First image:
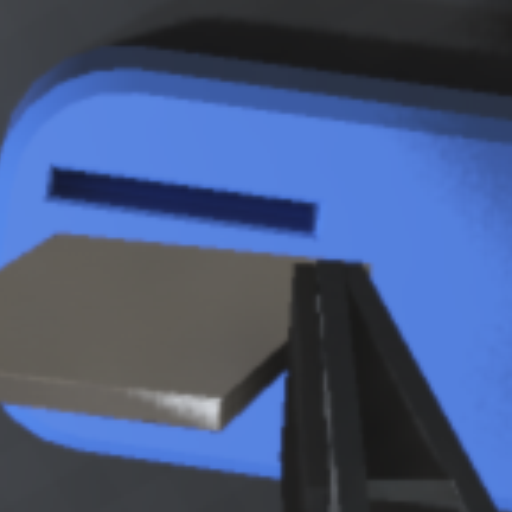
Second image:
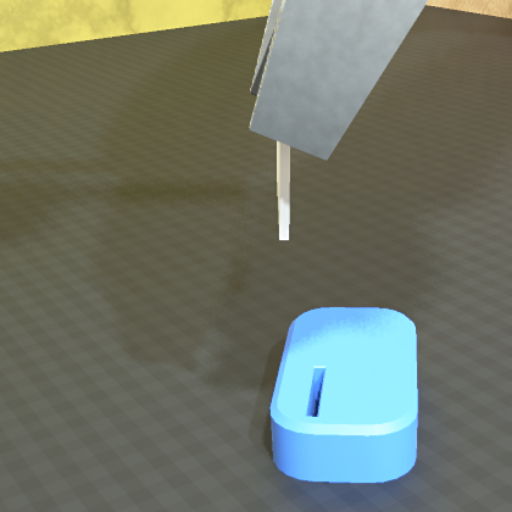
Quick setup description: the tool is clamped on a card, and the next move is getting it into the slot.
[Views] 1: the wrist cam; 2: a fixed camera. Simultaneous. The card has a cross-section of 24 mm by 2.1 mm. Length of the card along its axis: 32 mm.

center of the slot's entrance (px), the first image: (184, 201)
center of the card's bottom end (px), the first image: (210, 260)
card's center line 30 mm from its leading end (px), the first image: (48, 383)
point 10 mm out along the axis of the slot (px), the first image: (186, 225)
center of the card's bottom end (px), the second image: (282, 205)
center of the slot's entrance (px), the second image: (315, 390)
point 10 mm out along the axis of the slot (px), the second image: (314, 355)
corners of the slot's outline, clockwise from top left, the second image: (314, 366), (324, 366), (317, 415), (305, 415)
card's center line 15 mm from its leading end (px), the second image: (282, 152)
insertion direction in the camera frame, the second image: [0.03, 0.88, 0.48]
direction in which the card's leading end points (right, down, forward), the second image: [-0.02, 0.65, 0.76]
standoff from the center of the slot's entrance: 49 mm
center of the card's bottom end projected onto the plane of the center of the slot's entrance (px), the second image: (290, 389)
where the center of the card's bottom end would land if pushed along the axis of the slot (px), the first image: (197, 132)
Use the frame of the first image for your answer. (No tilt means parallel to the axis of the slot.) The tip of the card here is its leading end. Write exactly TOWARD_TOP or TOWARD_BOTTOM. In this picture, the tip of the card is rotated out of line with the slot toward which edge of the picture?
TOWARD_TOP
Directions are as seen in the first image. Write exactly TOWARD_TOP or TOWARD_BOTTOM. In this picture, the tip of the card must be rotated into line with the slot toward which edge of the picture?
TOWARD_BOTTOM
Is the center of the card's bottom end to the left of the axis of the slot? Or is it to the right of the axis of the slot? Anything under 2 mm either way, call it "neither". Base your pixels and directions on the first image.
neither
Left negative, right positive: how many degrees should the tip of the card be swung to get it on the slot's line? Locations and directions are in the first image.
-21°
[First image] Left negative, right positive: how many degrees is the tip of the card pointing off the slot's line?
21°
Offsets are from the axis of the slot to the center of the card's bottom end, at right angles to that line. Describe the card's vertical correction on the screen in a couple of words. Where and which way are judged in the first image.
Move it down
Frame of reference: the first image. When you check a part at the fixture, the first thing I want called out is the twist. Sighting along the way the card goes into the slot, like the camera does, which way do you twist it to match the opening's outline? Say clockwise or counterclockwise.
clockwise
